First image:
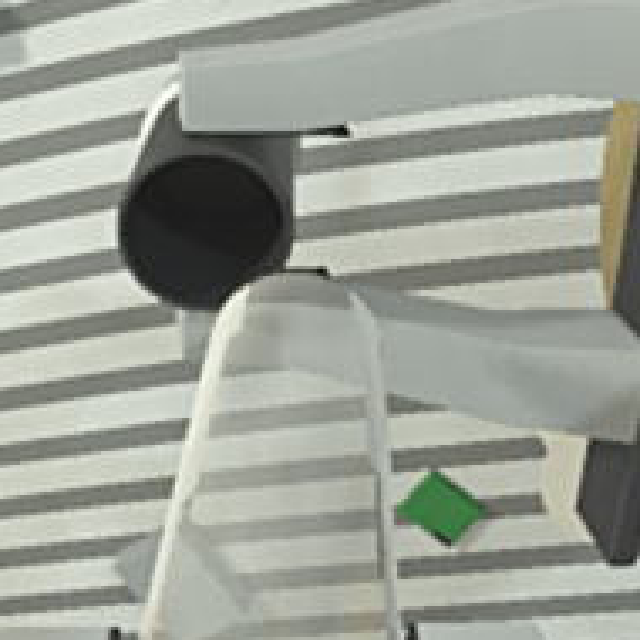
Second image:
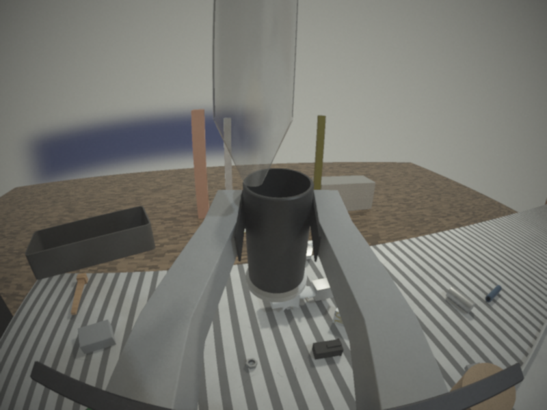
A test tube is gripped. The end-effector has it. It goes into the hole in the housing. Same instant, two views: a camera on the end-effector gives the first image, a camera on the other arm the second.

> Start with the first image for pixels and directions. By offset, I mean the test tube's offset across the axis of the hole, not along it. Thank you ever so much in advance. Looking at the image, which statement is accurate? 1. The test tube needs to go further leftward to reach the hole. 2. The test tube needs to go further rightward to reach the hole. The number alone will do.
1
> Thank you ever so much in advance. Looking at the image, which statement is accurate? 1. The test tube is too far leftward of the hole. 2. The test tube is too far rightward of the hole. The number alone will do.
2
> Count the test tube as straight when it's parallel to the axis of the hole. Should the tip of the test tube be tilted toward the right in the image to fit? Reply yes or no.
no
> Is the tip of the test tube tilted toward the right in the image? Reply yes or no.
yes
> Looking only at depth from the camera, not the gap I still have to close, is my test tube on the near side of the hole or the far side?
It's on the far side.
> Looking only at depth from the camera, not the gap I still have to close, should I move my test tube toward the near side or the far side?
Toward the near side.
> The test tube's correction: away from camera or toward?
Toward the camera.
